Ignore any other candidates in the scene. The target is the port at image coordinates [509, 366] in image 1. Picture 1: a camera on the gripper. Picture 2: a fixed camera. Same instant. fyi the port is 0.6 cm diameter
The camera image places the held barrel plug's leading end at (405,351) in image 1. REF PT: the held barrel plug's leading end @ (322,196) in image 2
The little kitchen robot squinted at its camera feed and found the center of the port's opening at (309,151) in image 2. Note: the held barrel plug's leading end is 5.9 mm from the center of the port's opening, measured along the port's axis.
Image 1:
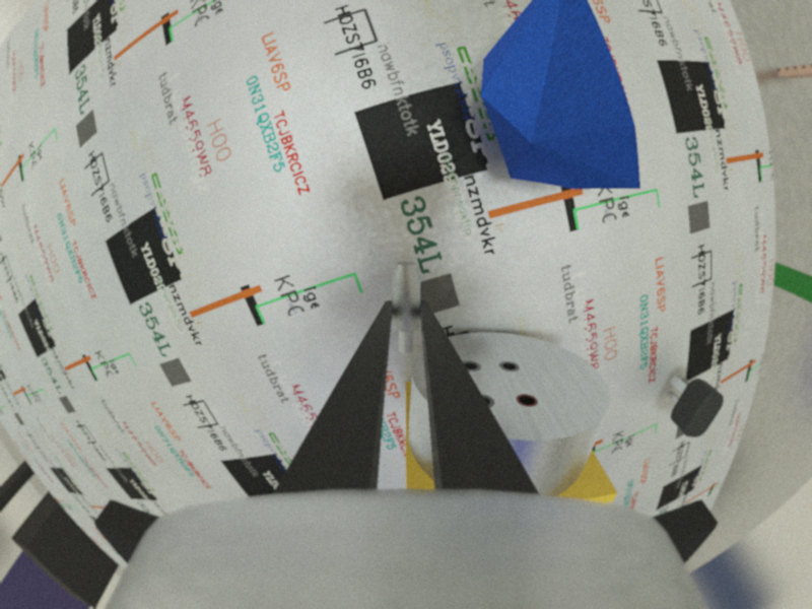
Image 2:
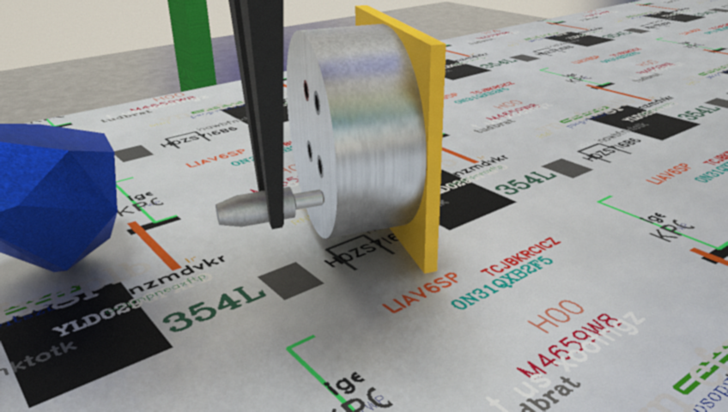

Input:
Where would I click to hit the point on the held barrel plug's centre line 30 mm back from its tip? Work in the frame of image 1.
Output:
(405,278)
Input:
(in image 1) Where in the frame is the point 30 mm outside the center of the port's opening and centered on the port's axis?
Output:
(520,298)
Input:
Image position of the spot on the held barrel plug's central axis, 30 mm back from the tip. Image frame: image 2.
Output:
(235,211)
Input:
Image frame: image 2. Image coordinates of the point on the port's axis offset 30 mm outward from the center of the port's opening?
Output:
(234,161)
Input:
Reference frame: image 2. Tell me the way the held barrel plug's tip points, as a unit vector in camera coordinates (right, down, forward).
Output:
[0.94, -0.17, 0.30]
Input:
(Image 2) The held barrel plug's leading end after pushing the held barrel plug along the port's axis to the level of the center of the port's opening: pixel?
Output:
(339,194)
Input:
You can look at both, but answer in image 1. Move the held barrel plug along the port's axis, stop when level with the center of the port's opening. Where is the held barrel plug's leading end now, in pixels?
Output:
(405,364)
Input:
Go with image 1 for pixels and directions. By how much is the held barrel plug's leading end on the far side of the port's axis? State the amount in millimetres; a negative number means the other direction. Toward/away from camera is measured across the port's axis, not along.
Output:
-9
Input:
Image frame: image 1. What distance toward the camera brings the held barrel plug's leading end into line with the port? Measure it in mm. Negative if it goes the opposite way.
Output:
-9
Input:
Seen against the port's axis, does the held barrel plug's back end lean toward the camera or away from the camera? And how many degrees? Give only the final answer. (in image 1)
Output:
toward, 1 degree
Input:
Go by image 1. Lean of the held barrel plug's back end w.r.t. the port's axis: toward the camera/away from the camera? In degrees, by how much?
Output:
toward, 1 degree
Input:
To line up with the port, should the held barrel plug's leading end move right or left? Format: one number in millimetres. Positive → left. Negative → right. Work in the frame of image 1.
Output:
-43
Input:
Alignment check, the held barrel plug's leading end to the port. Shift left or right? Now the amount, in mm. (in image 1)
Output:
right, 43 mm
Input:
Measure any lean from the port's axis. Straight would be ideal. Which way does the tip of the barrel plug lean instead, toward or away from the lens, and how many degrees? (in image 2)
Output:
Away from the lens, 2°
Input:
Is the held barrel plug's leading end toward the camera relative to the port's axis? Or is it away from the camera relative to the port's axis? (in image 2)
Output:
toward
